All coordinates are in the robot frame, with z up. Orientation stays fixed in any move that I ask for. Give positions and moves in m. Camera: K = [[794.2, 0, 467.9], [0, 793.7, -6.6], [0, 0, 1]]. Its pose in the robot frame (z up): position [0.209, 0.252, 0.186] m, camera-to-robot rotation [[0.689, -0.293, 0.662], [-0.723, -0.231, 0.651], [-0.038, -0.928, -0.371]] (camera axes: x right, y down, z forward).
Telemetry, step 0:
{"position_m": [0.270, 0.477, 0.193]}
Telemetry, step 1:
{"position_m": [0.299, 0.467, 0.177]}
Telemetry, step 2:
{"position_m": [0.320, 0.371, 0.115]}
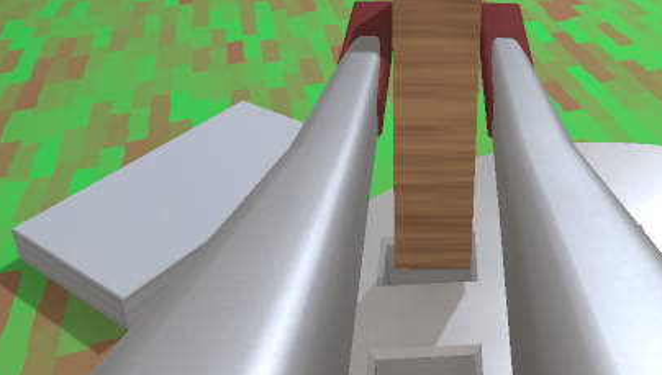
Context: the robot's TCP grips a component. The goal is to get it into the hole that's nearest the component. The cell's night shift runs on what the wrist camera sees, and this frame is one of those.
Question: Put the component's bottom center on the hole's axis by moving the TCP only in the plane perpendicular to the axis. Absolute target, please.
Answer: [0.321, 0.375, 0.115]
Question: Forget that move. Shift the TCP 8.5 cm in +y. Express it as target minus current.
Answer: [0.000, 0.085, 0.000]
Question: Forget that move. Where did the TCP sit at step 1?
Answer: [0.299, 0.467, 0.177]
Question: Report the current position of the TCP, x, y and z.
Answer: [0.320, 0.371, 0.115]
